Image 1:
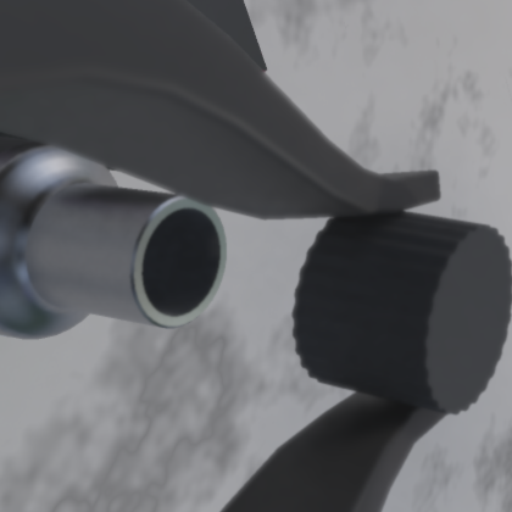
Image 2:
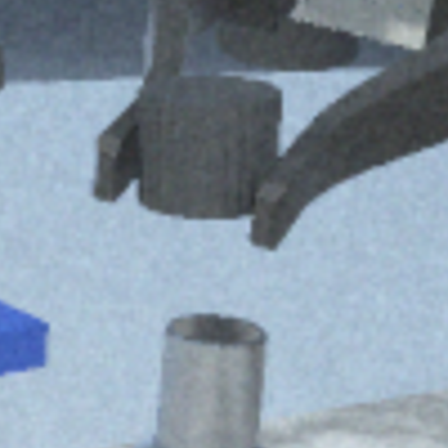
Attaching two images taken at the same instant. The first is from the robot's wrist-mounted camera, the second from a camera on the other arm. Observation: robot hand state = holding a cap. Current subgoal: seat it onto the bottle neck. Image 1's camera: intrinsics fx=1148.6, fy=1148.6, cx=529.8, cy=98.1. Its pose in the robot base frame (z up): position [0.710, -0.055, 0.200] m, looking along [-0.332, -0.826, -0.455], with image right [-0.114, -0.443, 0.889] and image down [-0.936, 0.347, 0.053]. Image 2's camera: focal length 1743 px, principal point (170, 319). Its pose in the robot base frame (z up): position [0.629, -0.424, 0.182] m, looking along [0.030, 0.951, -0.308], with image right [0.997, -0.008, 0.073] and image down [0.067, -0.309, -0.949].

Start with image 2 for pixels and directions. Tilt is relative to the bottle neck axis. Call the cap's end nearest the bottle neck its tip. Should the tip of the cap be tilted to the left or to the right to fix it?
The tip should be tilted to the left.
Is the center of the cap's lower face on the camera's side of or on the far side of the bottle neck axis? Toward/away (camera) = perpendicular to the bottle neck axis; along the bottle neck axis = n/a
Camera's side
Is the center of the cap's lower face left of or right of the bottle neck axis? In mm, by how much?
Left, 3.1 mm
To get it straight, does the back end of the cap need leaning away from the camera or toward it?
Away from the camera
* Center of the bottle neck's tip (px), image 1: (182, 261)
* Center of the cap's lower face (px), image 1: (346, 292)
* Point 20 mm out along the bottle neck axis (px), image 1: (305, 281)
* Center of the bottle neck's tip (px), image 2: (216, 329)
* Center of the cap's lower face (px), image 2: (208, 200)
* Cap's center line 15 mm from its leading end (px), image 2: (209, 107)
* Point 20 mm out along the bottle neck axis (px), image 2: (226, 212)
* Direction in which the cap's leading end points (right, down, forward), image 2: [-0.01, 0.94, 0.34]
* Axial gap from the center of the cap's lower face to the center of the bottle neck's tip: 22.8 mm
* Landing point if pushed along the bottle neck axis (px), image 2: (197, 335)
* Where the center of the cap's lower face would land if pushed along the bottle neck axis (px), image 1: (207, 270)
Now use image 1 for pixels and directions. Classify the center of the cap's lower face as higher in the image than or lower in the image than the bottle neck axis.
Lower
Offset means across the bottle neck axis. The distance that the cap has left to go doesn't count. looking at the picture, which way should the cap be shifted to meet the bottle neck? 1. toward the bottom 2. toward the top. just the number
2
